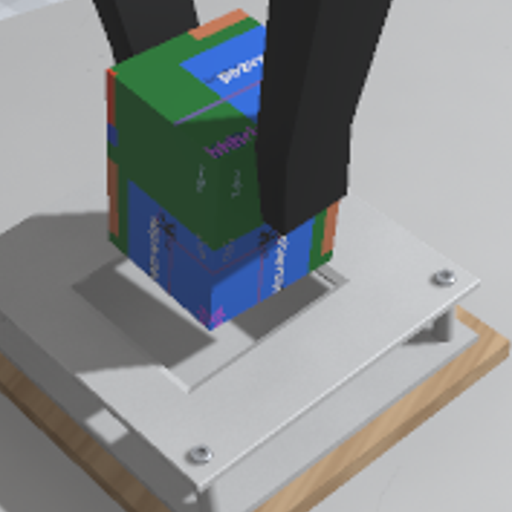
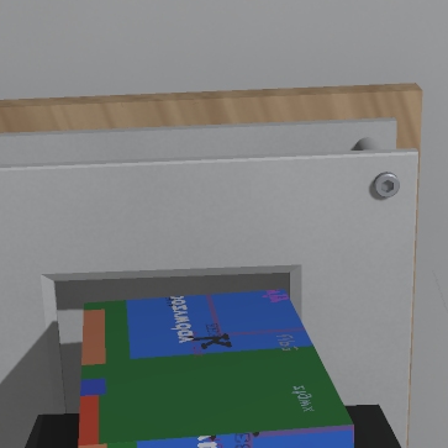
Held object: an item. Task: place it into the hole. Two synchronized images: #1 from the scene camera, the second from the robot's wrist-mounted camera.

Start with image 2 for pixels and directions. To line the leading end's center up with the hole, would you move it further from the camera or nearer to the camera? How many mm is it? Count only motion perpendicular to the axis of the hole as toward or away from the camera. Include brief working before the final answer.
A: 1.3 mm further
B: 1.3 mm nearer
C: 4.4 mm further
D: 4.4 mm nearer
Image 2: leading end at [188, 388], hole at [176, 382]
Image 1: leading end at [219, 250], hole at [201, 282]
Let g be the gap along the axis, d the offset away from image 2's camera, and s the offset to the right in image 2
s ≈ 2.3 mm
In image 2 it looks 1.0 mm out along the axis: 0.54 g + 0.84 d - 0.01 s = 1.0
In image 1 it looks 6.5 mm out along the axis: 0.71 g - 0.37 d - 0.6 s = 6.5
Solving: g = 8.8 mm, d = -4.4 mm
Final answer: C

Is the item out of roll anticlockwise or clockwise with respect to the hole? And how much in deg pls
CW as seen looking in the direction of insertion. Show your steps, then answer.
Across its leading end, its midline runs from [90, 395] to [286, 381]
Matched to the hole, that would run from [90, 396] to [286, 380]
So it's rolled about 0°
Final answer: 0°

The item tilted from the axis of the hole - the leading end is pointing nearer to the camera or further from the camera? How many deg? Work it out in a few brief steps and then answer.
Leading end at [188, 388]
10 mm back along its center line: [194, 416]
If it were straight, that would be at [189, 421]
The difference has a component of 5.4 px nearer to the camera
At about 5.12 px/mm, that's 5.4 / 5.12 = 1.1 mm
Its tail end leans asin(1.1 / 10) = 6° that way, so its leading end points further from the camera
Final answer: further, 6°

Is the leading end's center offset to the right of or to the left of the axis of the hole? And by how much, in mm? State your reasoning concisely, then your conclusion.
Leading end at [188, 388], hole at [176, 382]
Gap along the axis ≈ 8.7 mm
Pushed straight in, it lands at [188, 362]
Its miss has a component of 12.2 px to the right
Scale that way ≈ 5.37 px/mm
Offset = 12.2 / 5.37 = 2.3 mm
Final answer: right, 2.3 mm

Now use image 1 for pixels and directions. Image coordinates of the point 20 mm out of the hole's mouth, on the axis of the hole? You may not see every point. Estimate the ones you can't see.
[192, 217]

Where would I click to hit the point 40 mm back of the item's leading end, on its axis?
[228, 108]

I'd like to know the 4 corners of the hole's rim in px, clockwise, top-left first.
[69, 283], [212, 191], [337, 281], [189, 384]

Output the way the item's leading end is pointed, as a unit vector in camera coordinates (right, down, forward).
[-0.04, 0.69, 0.72]

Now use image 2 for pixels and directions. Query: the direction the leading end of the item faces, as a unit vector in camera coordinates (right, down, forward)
[-0.07, -0.22, 0.97]

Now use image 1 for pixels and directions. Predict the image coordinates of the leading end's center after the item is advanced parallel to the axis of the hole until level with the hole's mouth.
[223, 277]
